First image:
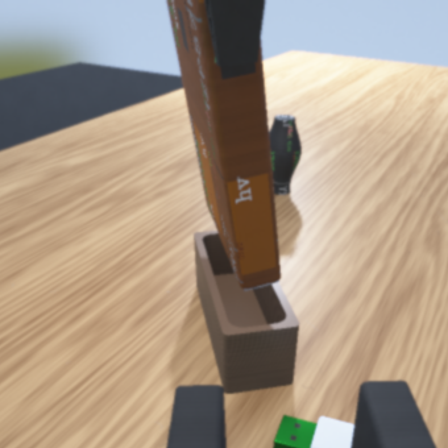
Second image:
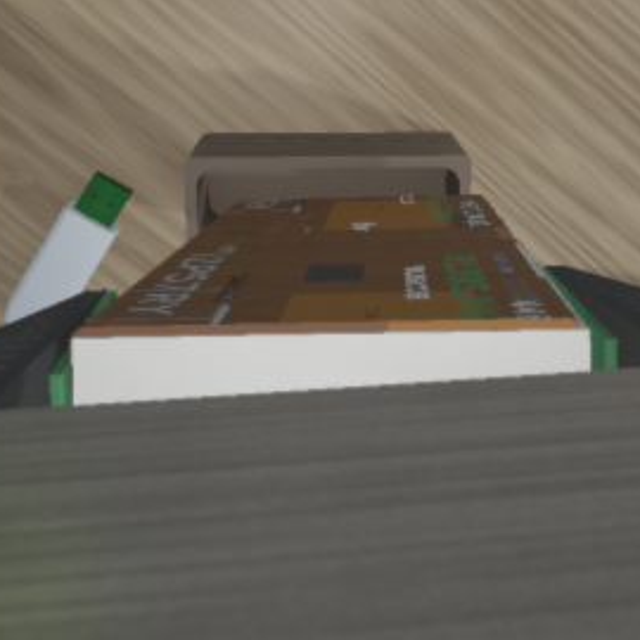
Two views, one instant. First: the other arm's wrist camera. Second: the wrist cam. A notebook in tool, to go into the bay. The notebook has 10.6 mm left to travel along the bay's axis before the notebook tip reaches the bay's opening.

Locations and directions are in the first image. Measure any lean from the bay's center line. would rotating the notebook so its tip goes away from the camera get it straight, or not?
no
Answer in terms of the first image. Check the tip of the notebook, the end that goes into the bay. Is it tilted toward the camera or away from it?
Away from it
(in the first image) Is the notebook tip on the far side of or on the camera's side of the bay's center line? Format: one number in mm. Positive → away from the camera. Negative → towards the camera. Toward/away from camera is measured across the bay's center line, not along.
+8.0
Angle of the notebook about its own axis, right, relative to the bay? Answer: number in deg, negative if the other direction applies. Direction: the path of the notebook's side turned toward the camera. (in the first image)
+2
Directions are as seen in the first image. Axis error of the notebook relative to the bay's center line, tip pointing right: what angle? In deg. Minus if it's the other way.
+8
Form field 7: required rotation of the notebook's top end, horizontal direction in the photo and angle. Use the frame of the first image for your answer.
Right, 8°
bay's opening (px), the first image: (239, 272)
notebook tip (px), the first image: (240, 239)
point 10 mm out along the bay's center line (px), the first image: (239, 250)
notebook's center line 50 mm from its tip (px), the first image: (221, 114)
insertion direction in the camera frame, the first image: [-0.02, 0.80, 0.60]
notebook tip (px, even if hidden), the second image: (360, 226)
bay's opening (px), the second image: (329, 206)
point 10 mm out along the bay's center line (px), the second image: (329, 218)
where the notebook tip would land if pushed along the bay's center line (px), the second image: (358, 212)
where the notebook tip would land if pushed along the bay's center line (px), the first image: (240, 262)
